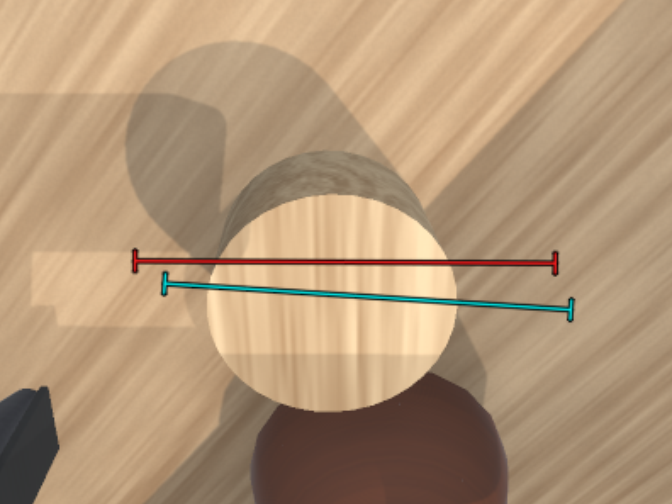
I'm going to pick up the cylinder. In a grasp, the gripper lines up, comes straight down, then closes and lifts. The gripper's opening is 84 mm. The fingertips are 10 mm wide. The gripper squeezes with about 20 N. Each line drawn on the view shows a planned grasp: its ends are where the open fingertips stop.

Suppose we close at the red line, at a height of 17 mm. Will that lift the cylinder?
Yes.
